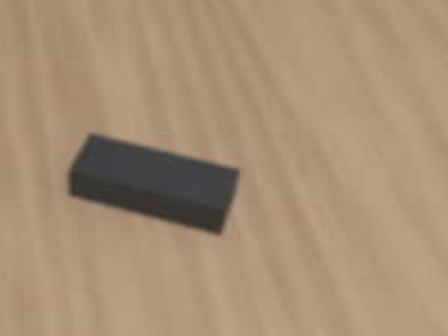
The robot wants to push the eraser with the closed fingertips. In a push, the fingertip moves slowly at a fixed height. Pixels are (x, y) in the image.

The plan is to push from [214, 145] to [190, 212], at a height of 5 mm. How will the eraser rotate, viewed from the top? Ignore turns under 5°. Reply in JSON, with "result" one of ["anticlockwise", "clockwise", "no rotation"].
{"result": "clockwise"}
